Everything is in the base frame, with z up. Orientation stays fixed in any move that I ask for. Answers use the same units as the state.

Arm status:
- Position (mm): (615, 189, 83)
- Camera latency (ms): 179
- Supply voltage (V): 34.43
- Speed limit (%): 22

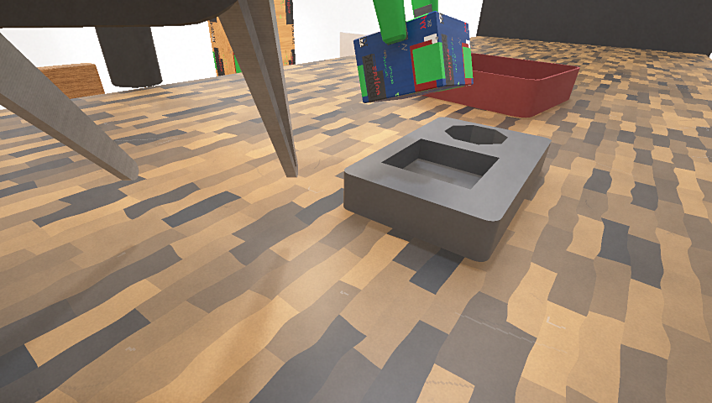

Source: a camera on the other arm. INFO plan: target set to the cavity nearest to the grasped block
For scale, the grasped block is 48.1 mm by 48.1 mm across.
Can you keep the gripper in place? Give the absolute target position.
(615, 189, 83)
